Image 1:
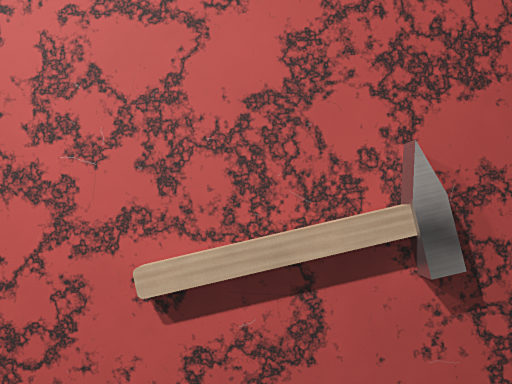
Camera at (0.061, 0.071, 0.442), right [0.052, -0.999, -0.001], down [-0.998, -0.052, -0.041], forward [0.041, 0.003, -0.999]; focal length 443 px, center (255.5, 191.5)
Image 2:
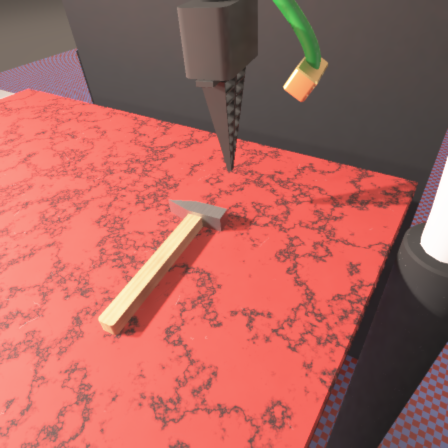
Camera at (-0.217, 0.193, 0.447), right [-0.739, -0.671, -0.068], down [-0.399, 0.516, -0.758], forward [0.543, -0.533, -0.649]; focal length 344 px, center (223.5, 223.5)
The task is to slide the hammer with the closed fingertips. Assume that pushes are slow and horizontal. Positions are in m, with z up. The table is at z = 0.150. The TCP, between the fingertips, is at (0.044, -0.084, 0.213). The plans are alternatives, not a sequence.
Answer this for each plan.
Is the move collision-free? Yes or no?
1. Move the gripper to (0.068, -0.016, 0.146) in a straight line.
No
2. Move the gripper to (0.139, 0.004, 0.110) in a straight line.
No
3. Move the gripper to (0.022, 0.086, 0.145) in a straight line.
No
